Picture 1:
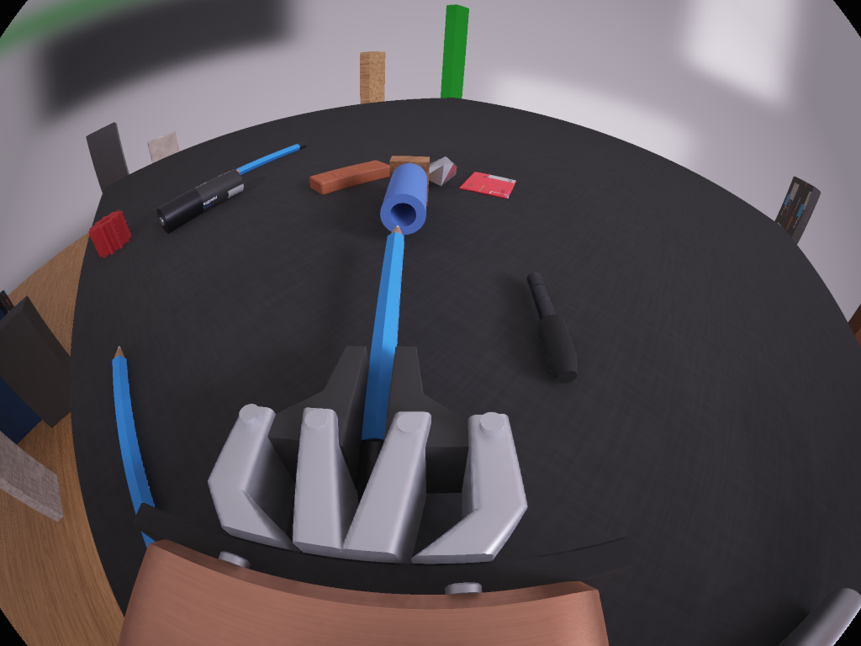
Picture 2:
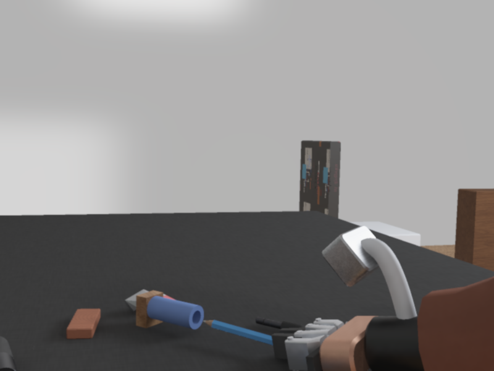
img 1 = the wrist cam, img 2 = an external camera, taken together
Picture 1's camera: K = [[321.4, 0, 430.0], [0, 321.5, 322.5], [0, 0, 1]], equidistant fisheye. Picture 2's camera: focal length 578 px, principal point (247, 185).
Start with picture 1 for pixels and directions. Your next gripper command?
Tilt the held pencil's rear end 2° toward the camera, pivoting on its leading end. Then guide it straight in.
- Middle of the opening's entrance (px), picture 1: (403, 214)
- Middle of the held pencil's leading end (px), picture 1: (397, 225)
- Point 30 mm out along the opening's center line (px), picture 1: (397, 247)
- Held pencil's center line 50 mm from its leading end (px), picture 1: (388, 303)
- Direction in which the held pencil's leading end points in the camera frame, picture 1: [-0.02, -0.73, 0.68]
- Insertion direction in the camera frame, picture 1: [0.00, -0.70, 0.71]
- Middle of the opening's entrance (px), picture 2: (196, 317)
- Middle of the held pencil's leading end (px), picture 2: (203, 321)
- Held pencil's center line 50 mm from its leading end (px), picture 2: (250, 334)
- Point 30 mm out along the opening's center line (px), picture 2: (223, 323)
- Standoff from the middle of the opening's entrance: 9.3 mm
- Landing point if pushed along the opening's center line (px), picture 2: (195, 319)
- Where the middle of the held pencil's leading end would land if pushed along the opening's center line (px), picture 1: (399, 217)
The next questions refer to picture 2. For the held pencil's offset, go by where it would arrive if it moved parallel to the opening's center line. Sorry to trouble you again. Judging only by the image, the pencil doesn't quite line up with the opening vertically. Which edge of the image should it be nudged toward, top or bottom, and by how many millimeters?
Top, 1.7 mm
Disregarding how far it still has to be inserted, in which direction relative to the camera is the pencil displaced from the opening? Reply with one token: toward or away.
toward
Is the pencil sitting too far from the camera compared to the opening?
No
